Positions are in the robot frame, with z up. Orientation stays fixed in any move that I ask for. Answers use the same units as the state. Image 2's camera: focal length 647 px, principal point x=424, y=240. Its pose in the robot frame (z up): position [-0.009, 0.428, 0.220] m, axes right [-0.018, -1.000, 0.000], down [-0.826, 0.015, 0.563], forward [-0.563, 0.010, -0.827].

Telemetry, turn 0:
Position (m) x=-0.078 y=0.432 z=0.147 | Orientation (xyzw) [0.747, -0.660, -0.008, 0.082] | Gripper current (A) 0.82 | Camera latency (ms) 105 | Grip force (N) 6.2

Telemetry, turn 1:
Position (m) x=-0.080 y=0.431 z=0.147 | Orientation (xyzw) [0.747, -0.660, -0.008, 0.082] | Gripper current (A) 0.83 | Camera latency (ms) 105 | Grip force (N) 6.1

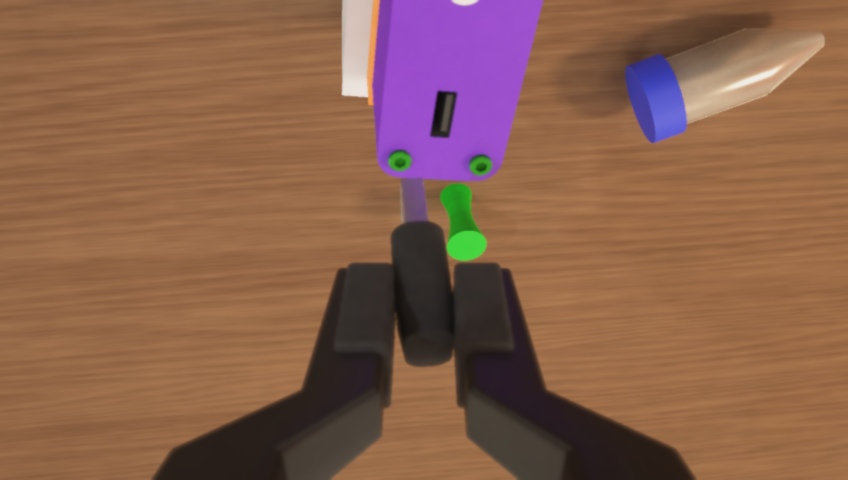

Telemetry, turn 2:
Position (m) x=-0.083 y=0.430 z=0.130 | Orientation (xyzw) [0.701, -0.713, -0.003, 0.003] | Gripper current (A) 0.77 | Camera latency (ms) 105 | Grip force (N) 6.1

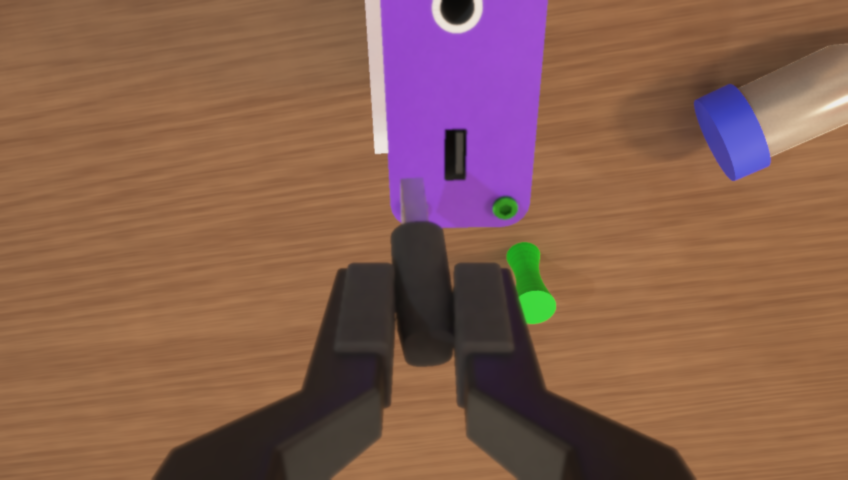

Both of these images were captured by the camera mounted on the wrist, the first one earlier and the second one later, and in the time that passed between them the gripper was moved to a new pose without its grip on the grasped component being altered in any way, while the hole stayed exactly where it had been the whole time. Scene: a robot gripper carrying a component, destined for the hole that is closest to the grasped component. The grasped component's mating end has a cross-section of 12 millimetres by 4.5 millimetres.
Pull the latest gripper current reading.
0.77 A

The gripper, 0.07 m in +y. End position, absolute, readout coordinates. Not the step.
x=-0.083 y=0.500 z=0.130

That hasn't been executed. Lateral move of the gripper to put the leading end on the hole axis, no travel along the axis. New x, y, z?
x=-0.079 y=0.421 z=0.130

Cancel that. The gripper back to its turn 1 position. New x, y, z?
x=-0.080 y=0.431 z=0.147
